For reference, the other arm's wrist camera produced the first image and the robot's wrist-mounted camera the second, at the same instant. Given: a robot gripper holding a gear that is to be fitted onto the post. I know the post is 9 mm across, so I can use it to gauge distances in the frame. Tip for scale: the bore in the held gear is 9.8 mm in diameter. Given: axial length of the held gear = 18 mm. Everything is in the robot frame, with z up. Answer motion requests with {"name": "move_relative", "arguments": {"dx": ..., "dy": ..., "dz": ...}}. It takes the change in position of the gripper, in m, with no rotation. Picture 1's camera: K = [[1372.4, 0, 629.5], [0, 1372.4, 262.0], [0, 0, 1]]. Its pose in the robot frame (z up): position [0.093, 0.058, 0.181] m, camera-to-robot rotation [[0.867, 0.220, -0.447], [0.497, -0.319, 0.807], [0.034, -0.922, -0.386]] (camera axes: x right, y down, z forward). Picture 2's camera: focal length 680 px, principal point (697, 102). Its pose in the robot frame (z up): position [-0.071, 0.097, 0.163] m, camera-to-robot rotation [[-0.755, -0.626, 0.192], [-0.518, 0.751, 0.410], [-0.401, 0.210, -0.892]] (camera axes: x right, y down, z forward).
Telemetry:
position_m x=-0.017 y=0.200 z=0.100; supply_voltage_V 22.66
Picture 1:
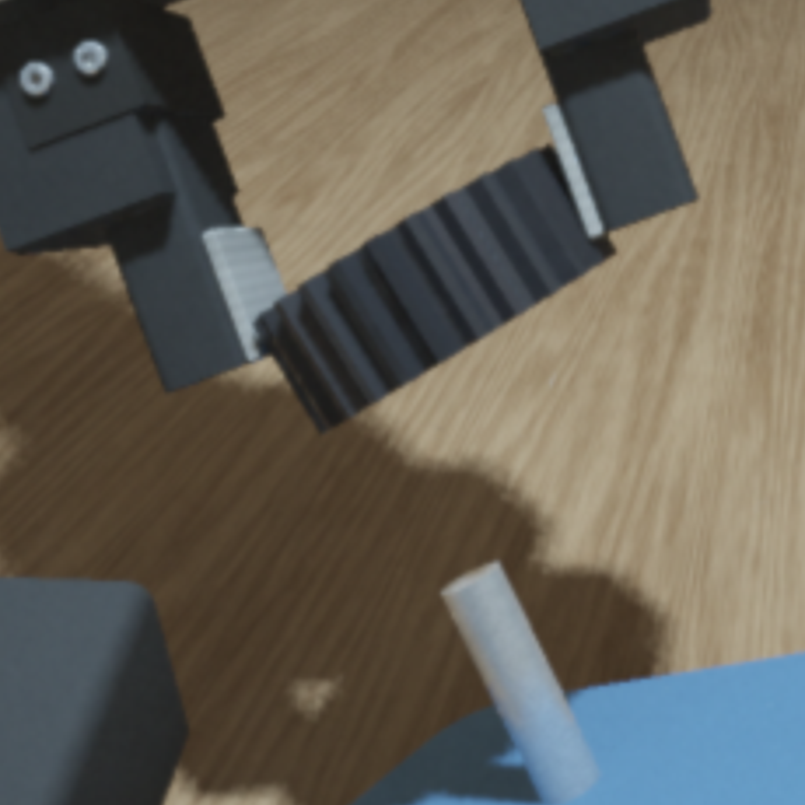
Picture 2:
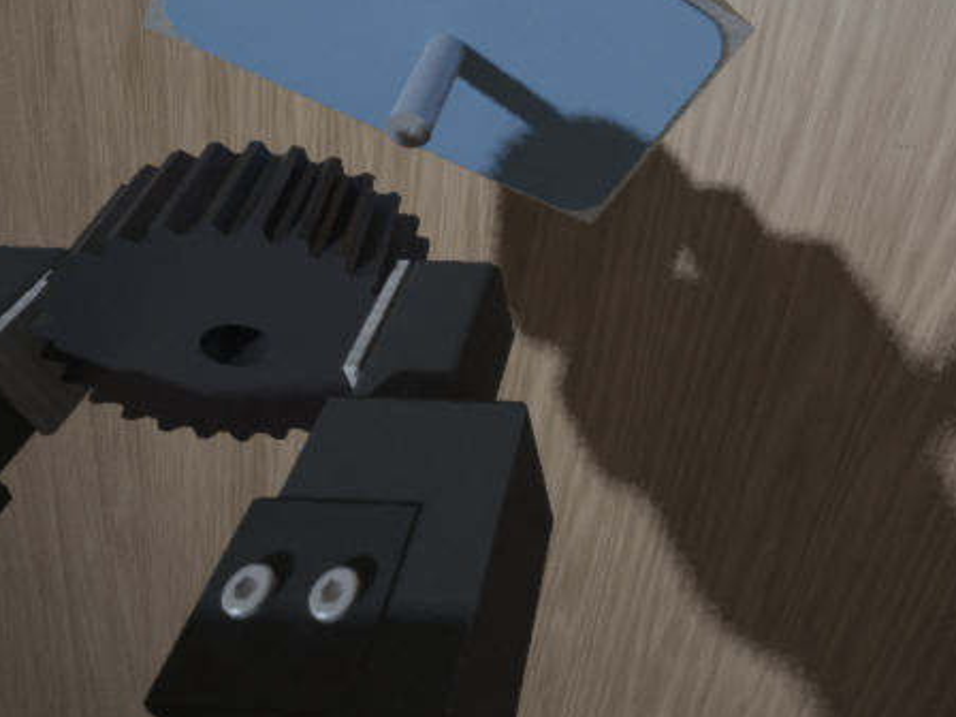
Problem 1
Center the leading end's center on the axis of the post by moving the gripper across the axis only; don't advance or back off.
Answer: {"name": "move_relative", "arguments": {"dx": -0.009, "dy": -0.010, "dz": -0.005}}

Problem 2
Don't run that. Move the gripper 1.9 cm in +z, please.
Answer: {"name": "move_relative", "arguments": {"dx": 0.000, "dy": 0.000, "dz": 0.019}}
